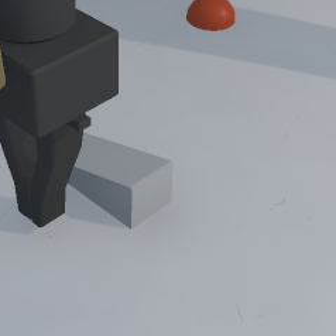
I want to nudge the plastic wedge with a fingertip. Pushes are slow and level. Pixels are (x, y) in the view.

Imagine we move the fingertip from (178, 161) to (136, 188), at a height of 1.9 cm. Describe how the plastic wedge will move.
It slides, and turns clockwise by about 25° (seen from above).
